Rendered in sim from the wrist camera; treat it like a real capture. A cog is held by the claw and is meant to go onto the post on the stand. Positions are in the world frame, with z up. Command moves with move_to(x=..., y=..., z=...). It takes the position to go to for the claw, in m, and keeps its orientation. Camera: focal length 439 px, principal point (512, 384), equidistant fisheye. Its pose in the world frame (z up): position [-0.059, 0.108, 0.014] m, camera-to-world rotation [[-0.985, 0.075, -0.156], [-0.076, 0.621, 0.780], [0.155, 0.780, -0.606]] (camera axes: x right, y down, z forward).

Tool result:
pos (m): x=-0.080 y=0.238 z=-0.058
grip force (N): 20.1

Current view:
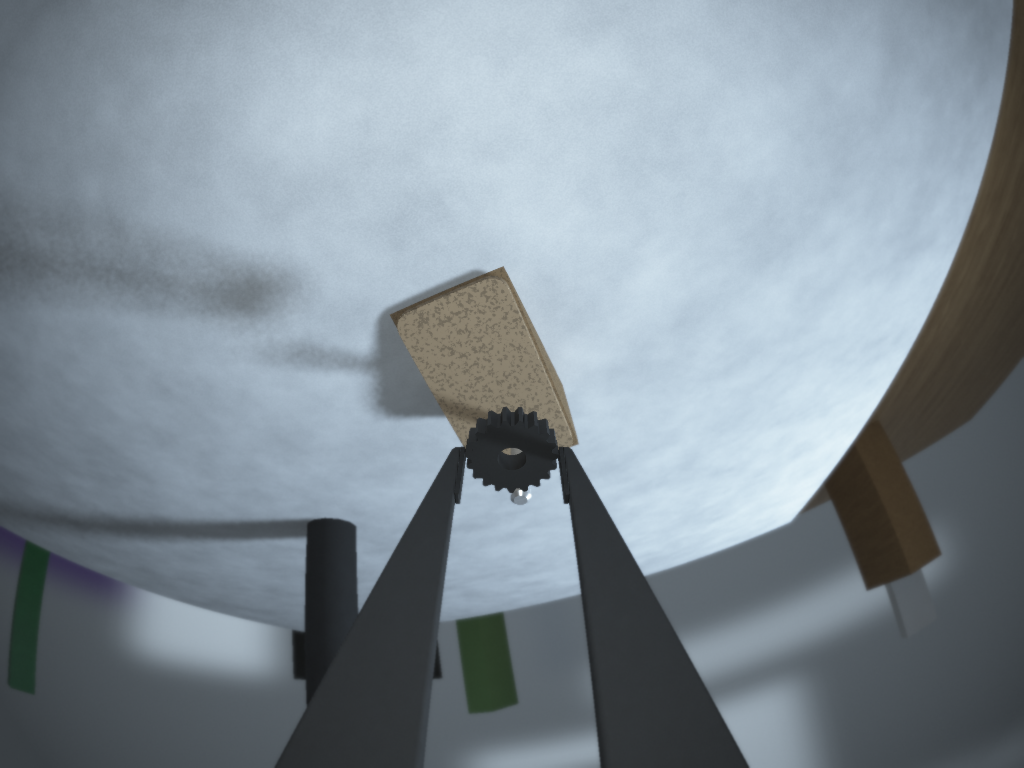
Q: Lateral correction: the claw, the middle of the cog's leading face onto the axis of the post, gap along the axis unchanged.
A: move_to(x=-0.084, y=0.265, z=-0.046)
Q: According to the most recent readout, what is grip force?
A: 20.1 N
